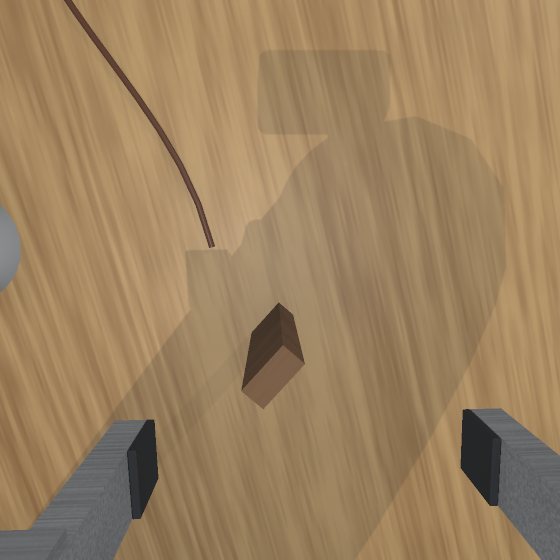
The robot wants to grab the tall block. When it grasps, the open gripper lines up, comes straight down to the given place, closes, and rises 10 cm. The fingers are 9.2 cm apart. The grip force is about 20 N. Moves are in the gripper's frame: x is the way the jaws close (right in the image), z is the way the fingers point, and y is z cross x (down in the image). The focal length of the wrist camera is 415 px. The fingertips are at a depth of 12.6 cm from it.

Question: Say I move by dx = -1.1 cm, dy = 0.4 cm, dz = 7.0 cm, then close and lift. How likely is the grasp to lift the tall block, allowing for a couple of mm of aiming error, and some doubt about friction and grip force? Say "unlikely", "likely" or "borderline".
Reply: unlikely

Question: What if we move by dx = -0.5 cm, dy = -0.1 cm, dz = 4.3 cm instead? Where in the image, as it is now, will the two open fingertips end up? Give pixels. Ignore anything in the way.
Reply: (174, 390) and (401, 383)

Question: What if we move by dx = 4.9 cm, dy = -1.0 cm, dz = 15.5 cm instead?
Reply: (292, 307) and (429, 303)
